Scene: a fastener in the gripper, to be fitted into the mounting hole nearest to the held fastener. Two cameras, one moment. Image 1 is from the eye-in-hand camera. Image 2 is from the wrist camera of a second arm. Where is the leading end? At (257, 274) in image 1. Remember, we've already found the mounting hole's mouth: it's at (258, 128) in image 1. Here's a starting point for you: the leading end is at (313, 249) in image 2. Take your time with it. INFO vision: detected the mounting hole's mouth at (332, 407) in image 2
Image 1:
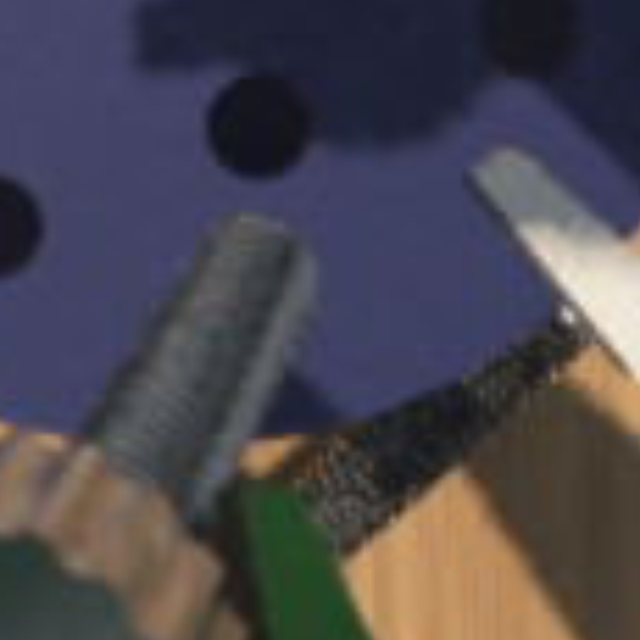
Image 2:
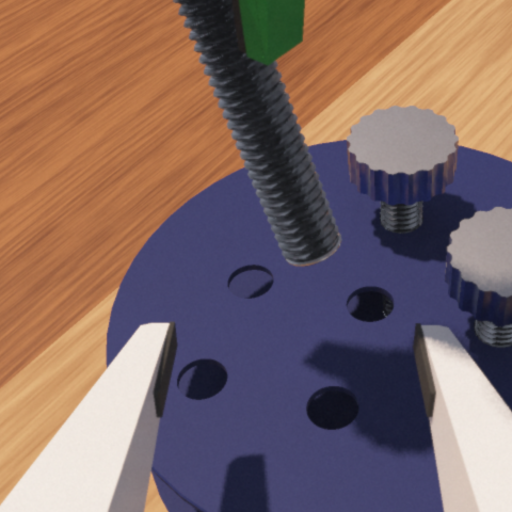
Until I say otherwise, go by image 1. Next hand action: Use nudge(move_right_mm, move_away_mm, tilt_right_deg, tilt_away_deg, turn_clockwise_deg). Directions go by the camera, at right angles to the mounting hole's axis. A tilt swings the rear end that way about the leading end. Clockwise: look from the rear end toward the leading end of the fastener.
nudge(3.3, 4.9, 19, 4, 0)
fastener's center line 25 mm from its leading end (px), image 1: (181, 407)
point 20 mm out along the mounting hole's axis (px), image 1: (275, 200)
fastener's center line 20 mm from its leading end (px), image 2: (276, 157)
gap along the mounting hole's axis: 46.1 mm
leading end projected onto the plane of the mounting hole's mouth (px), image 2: (329, 387)
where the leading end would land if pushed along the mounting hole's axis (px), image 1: (221, 92)

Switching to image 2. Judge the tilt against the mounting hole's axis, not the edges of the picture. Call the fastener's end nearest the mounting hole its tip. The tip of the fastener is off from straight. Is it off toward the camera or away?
toward

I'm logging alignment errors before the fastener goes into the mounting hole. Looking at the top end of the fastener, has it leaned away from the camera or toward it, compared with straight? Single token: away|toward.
away
